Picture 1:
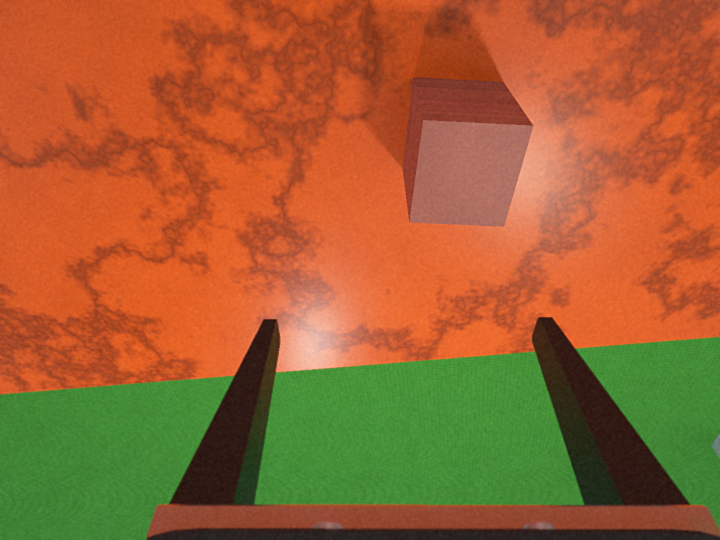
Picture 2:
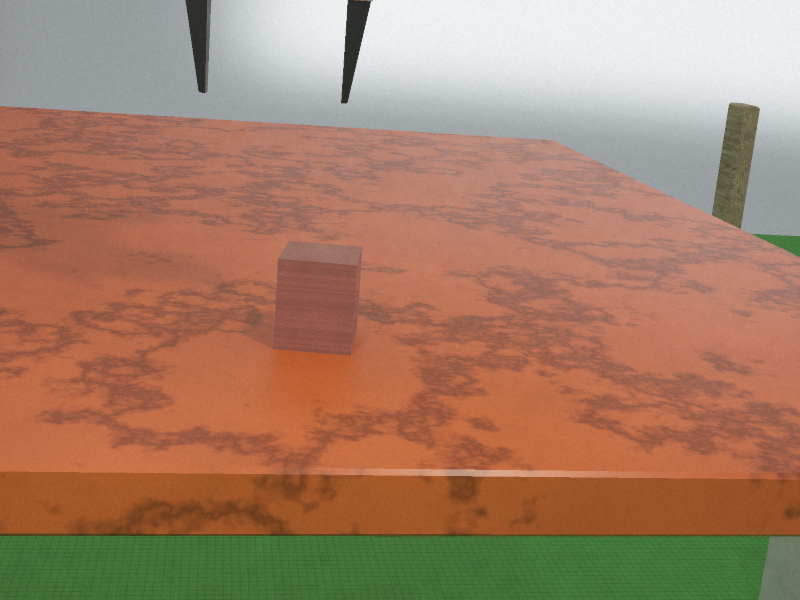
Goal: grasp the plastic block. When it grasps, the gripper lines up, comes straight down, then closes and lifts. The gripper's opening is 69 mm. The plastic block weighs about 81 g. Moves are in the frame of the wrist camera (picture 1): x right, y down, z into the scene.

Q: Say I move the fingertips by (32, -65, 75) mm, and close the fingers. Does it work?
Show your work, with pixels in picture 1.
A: Open fingertips: (383, 157) and (544, 155)
Their height above the table: 30 mm
Way in: clear.
The fingers overlap it by 19 mm from their tips.
Width at the pads: 41 mm
Once gripped, the pads press on it head-on.
Weight: about 81 g
Center of mass: (457, 150), 1 mm horizontally from the middle of where it's gripped
The pads can hold that.
Answer: Yes
